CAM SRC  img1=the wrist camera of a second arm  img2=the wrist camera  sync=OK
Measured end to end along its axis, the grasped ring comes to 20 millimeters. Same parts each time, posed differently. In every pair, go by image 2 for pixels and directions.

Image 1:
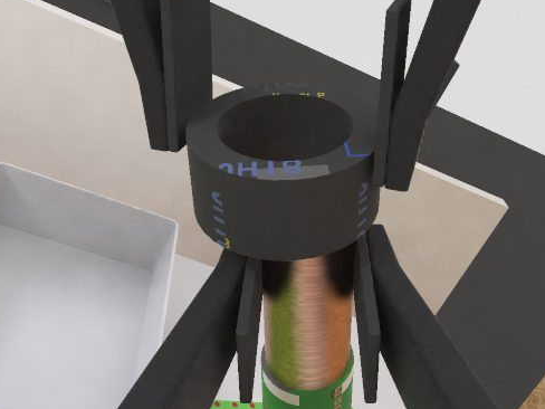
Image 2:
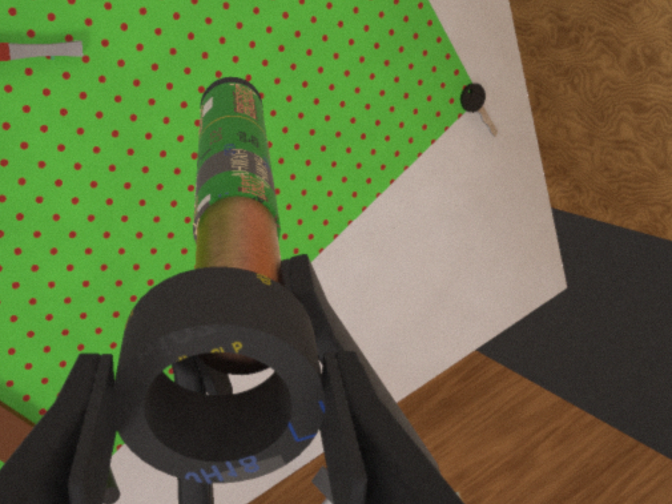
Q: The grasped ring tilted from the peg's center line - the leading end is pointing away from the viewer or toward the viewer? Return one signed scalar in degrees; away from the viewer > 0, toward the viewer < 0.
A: -1

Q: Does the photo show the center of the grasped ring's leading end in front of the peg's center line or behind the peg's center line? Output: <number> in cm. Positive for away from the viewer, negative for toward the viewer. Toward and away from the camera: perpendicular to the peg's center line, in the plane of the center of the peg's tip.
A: +0.05

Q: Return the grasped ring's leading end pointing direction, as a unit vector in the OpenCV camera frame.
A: [-0.02, -0.48, 0.87]

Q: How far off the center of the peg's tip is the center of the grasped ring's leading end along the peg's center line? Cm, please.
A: 0.23 cm

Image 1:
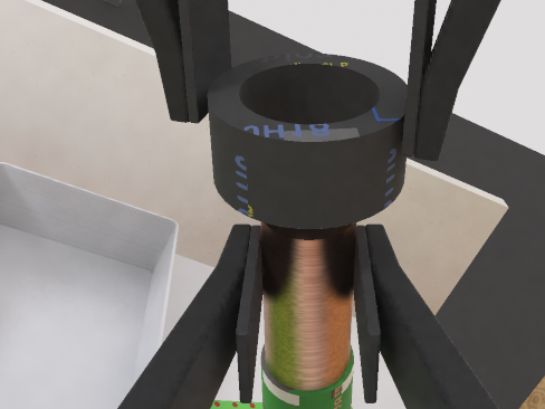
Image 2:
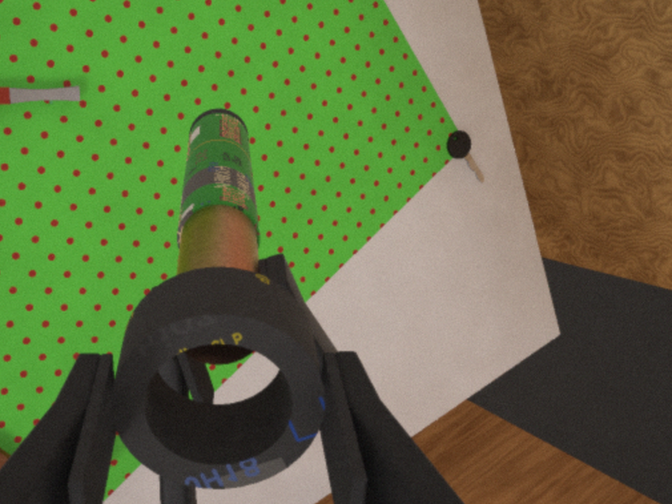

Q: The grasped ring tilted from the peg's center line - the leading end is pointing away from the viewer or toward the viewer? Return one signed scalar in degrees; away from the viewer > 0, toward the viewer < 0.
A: 0

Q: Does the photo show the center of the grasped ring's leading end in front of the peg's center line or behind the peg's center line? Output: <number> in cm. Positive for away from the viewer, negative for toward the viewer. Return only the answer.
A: 0.00

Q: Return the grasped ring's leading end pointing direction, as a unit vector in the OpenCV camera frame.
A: [-0.03, -0.39, 0.92]

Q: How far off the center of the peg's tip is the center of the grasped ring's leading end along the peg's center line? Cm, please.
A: 1.08 cm

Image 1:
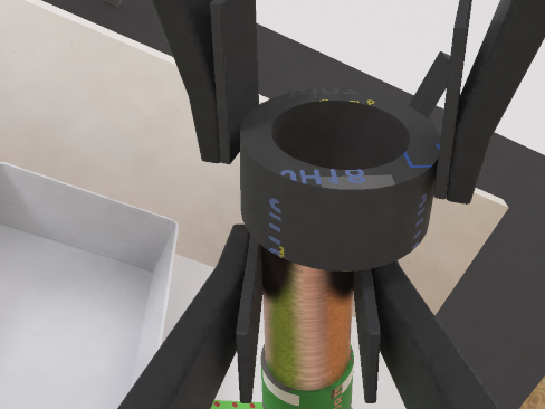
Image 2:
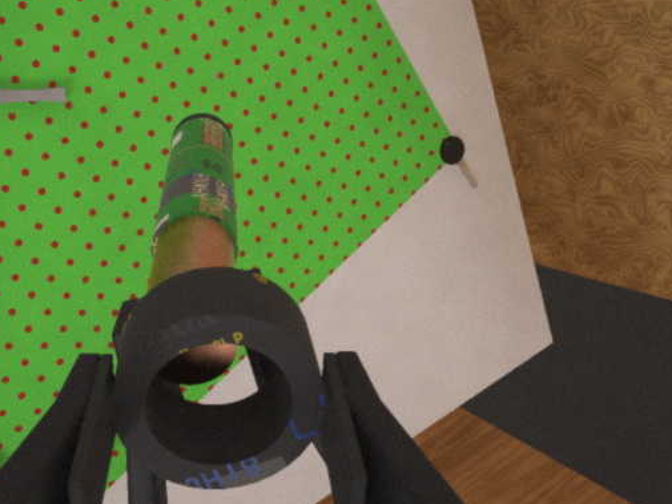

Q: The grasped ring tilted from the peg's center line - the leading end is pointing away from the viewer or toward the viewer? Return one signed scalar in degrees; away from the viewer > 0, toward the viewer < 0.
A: 0

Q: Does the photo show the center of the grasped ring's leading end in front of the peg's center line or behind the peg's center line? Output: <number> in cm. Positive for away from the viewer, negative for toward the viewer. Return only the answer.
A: +0.01

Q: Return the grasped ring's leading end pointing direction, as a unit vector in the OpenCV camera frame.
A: [-0.07, -0.39, 0.92]

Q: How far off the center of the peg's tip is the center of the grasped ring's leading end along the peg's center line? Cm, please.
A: 0.21 cm
